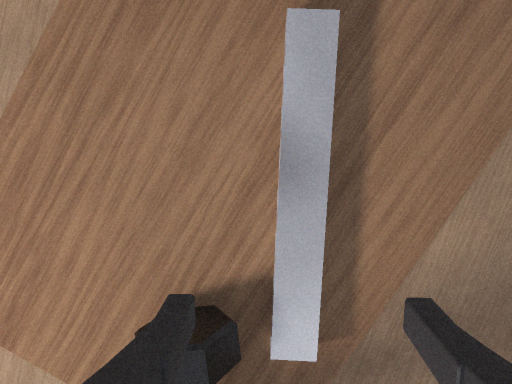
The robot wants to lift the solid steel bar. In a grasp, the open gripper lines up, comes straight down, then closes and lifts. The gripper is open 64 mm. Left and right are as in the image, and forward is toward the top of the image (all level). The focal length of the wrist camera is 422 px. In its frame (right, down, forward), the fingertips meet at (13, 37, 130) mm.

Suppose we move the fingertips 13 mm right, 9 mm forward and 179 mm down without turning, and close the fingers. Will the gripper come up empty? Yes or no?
No

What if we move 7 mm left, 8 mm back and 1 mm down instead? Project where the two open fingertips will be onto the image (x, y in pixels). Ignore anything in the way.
(175, 333) and (379, 336)

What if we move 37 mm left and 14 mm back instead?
(80, 349) and (282, 353)

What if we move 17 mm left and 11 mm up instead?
(128, 326) and (353, 330)

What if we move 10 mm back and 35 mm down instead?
(210, 296) and (373, 298)

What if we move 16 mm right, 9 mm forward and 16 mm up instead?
(245, 305) and (487, 309)

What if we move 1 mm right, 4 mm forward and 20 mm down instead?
(208, 275) and (389, 278)

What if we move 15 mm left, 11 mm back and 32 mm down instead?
(172, 302) and (337, 304)
